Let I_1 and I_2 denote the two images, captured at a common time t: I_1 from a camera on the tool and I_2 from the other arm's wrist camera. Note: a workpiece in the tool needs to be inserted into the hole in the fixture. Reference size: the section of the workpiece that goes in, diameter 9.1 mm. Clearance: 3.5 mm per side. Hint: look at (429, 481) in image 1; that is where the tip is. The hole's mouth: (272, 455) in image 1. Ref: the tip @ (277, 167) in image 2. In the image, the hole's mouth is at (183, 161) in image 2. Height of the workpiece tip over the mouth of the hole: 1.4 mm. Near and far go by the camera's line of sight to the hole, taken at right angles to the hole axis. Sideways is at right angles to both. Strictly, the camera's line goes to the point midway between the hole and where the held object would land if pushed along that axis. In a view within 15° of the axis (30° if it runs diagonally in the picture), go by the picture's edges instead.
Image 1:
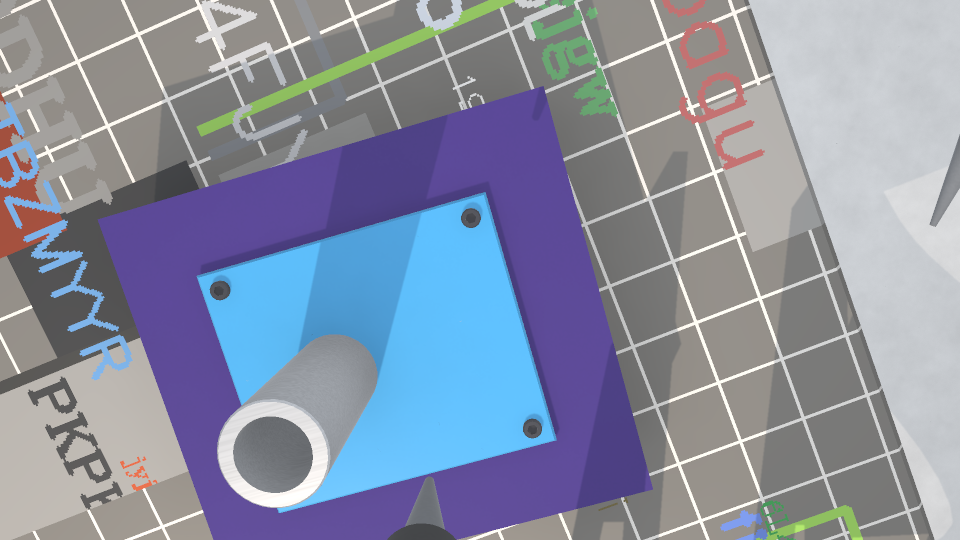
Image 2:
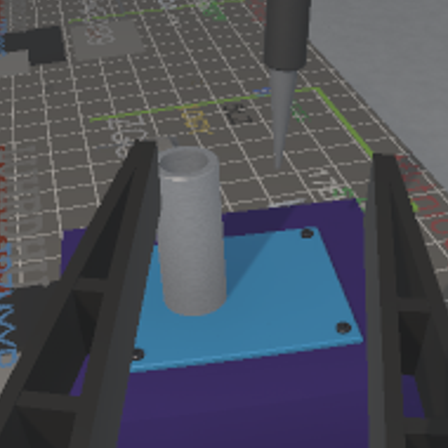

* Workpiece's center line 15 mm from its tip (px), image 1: (426, 511)
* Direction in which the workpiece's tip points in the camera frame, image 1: [-0.04, -0.07, 1.00]
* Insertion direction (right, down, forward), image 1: [0.03, -0.15, 0.99]
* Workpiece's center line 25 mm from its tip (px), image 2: (282, 94)
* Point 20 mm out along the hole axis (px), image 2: (179, 106)
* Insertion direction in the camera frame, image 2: [0.00, 0.87, 0.49]
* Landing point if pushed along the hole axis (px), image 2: (277, 171)
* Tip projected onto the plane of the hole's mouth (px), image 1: (430, 477)

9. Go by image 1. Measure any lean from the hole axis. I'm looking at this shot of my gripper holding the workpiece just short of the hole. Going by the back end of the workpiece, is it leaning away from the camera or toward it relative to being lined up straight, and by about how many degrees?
Toward the camera, 5.5°

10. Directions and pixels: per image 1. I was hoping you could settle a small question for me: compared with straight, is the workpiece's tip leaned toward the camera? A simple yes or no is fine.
No

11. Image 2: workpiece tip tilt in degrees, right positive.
-4.6

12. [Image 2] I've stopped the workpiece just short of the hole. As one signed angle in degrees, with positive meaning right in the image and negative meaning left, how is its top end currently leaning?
4.6°
